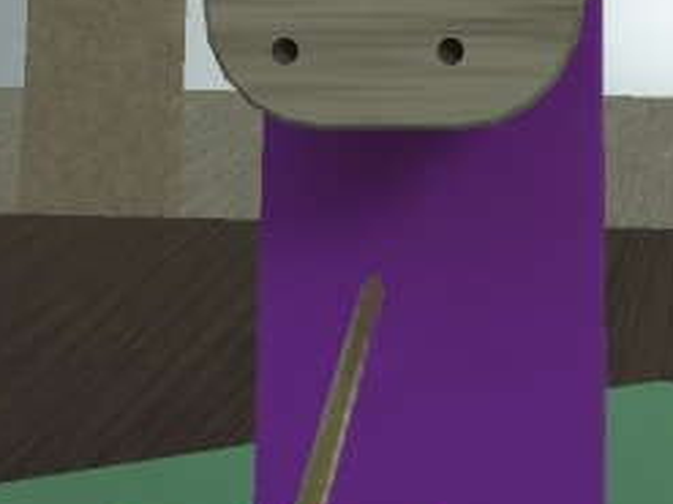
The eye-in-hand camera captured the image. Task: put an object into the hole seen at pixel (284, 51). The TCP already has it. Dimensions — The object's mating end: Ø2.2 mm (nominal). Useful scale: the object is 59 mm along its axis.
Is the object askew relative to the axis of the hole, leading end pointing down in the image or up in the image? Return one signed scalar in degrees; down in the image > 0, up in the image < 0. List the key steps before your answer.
Leading end at (377, 274)
30 mm back along its center line: (319, 476)
If it were straight, that would be at (309, 403)
The difference has a component of 75.6 px down in the image
At about 14.83 px/mm, that's 75.6 / 14.83 = 5.1 mm
Its back end leans asin(5.1 / 30) = 10° that way, so its leading end points up in the image
=> -10
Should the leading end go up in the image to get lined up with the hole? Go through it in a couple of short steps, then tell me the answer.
Leading end at (377, 274), hole at (284, 51)
Gap along the axis ≈ 8.0 mm
Pushed straight in, it lands at (390, 249)
Its miss has a component of 196.8 px down in the image
Scale that way ≈ 10.55 px/mm
Offset = 196.8 / 10.55 = 18.7 mm
=> yes
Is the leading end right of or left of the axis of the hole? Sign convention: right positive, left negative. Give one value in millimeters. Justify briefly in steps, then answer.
Leading end at (377, 274), hole at (284, 51)
Gap along the axis ≈ 8.0 mm
Pushed straight in, it lands at (390, 249)
Its miss has a component of 110.1 px right
Scale that way ≈ 10.08 px/mm
Offset = 110.1 / 10.08 = 10.9 mm
=> 10.9
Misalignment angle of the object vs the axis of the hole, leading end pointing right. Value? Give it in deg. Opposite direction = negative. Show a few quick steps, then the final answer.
Leading end at (377, 274)
30 mm back along its center line: (319, 476)
If it were straight, that would be at (309, 403)
The difference has a component of 11.0 px right
At about 13.8 px/mm, that's 11.0 / 13.8 = 0.8 mm
Its back end leans asin(0.8 / 30) = 2° that way, so its leading end points left
=> -2
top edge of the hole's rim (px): (285, 37)
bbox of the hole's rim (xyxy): [271, 37, 298, 65]
